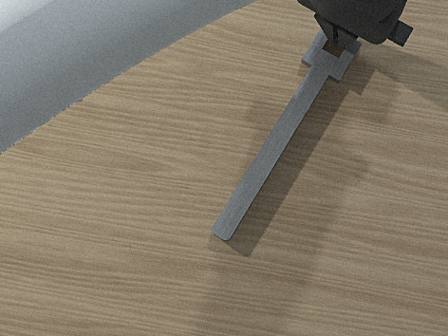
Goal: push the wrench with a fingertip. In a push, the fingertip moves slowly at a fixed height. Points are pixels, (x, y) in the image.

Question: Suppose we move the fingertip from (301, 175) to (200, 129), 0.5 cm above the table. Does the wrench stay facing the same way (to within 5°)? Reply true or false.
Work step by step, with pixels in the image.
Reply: In the image, it goes mostly left.
The center of mass is at (288, 123).
The push's line passes below the center of mass.
Pushing left, below the center of mass, turns it clockwise.
Answer: false
